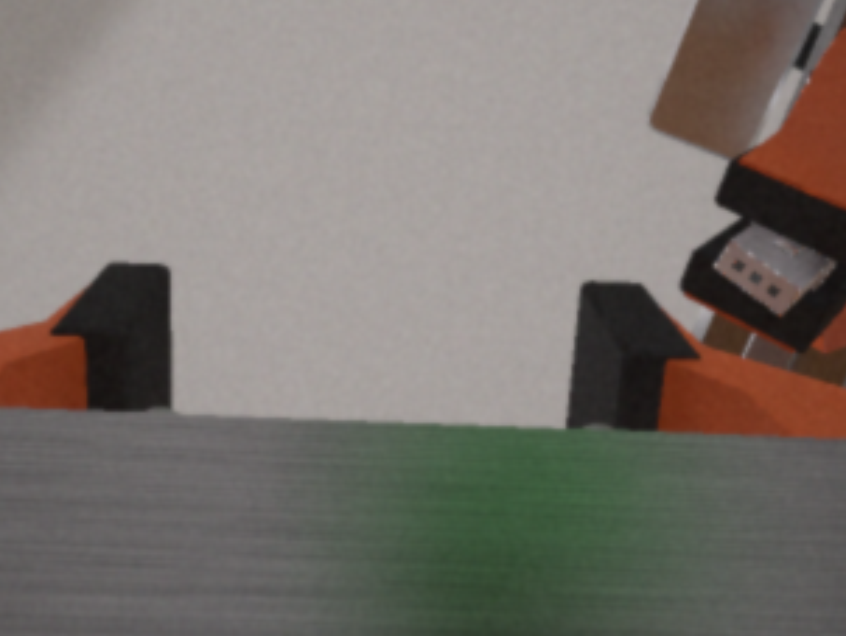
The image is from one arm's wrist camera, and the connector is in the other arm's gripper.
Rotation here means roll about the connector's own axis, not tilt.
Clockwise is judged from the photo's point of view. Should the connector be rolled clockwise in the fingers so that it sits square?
no
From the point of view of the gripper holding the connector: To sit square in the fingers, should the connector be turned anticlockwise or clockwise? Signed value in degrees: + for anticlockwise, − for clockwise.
-10
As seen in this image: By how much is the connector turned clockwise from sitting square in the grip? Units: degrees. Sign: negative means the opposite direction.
10
